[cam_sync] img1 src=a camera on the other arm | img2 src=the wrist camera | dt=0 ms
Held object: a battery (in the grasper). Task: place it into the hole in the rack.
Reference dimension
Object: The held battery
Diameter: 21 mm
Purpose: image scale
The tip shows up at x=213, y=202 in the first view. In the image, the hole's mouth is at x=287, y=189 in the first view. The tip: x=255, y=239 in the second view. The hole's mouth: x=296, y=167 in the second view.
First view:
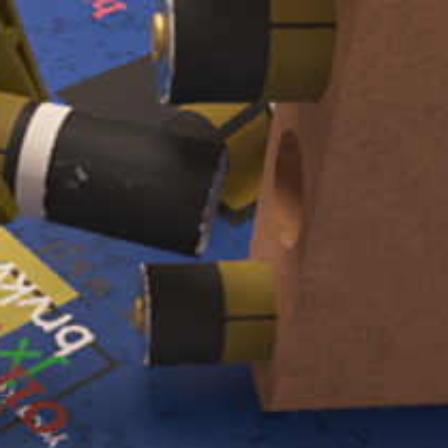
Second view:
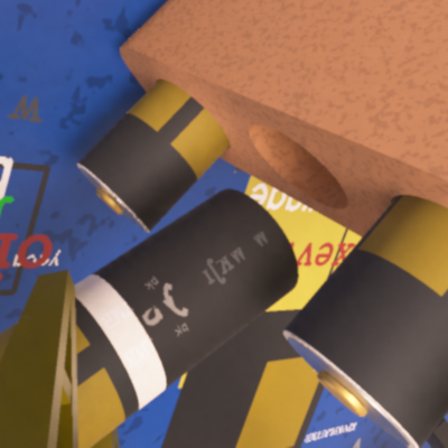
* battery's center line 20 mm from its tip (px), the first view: x=107, y=177
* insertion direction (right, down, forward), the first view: [1.00, -0.04, 0.08]
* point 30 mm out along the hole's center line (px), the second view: x=183, y=293
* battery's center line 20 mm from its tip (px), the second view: x=167, y=301
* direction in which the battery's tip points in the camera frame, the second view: [0.80, -0.44, 0.40]
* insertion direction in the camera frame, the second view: [0.69, -0.71, 0.17]
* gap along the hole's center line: 14.4 mm
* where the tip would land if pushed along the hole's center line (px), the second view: x=306, y=181
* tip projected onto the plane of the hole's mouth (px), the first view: x=292, y=200
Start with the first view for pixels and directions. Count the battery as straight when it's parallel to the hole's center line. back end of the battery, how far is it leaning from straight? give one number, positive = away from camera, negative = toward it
+16°
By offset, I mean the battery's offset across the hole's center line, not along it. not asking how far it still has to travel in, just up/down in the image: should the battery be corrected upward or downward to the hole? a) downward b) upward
b
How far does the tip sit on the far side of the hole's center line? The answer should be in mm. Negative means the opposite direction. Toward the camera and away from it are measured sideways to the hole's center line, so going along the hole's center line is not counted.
-3.6
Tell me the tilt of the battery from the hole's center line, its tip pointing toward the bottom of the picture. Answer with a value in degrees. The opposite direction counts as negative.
15
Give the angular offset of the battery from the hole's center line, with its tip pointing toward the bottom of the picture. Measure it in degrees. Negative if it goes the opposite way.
15
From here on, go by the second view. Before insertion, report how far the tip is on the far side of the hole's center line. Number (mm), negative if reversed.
2.8
